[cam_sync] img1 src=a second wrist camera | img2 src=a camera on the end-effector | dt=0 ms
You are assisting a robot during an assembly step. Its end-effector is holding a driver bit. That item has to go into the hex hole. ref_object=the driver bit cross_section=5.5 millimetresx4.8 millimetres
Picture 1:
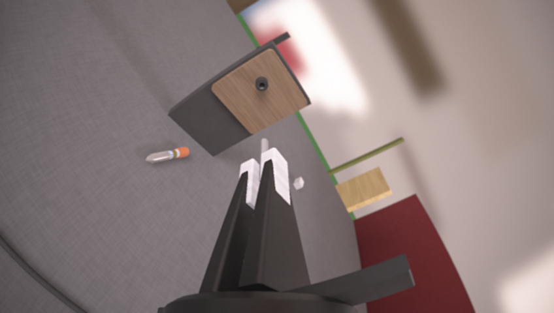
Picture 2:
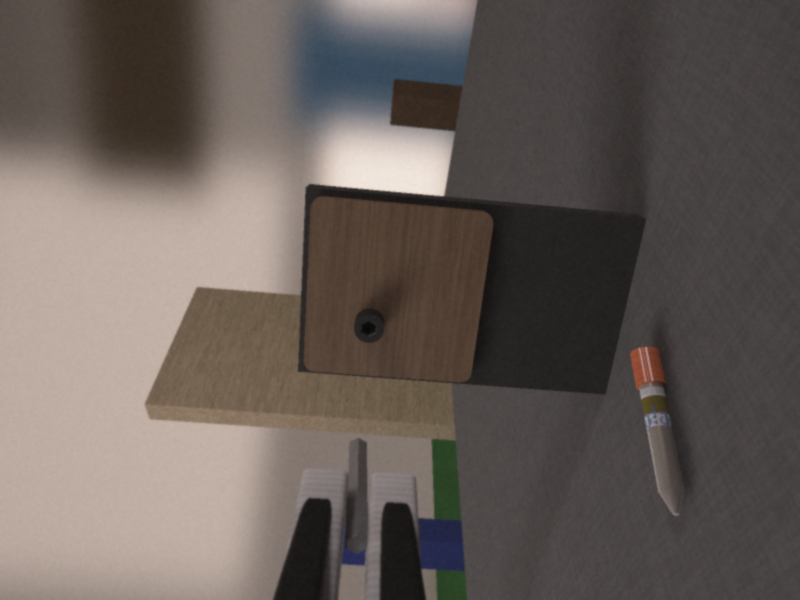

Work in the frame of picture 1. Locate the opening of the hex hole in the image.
[261, 85]
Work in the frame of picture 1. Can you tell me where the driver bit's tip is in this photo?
[264, 140]
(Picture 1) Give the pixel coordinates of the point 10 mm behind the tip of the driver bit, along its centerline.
[263, 150]
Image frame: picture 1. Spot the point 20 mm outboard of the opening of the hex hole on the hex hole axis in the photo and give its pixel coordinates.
[262, 95]
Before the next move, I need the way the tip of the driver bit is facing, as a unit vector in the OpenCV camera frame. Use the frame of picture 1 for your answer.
[-0.04, -0.72, 0.70]
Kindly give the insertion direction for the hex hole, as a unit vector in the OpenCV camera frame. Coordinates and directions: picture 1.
[-0.08, -0.71, 0.70]
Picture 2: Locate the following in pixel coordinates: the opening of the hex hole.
[369, 328]
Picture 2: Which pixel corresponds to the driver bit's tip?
[357, 445]
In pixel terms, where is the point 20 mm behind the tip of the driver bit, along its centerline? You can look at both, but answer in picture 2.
[357, 493]
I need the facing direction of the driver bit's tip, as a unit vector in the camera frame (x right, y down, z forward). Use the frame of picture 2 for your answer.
[-0.06, -0.33, 0.94]
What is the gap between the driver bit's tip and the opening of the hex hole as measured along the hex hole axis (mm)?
86
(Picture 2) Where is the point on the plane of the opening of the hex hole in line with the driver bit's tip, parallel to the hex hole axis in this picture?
[367, 331]
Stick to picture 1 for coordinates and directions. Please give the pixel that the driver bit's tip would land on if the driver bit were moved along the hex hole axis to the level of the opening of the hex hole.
[261, 84]
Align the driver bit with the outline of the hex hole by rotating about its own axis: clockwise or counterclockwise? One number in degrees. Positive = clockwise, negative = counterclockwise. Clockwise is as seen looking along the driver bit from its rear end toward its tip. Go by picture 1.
1
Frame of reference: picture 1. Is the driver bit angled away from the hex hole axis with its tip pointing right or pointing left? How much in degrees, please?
2° right
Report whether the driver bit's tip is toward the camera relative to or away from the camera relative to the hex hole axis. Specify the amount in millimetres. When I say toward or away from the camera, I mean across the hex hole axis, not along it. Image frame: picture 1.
1 mm toward
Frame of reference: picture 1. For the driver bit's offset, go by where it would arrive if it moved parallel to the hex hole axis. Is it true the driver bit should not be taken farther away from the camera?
No
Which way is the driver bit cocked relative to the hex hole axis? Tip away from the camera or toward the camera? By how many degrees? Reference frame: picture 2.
1° toward
